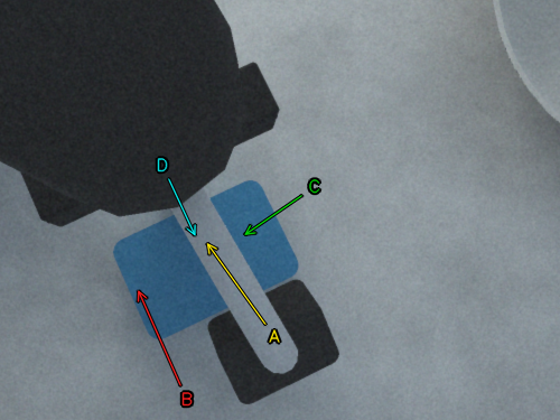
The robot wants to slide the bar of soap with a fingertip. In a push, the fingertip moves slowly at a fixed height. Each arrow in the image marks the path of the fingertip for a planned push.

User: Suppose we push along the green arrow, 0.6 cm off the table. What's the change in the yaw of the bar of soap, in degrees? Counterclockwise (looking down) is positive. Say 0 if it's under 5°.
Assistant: 0
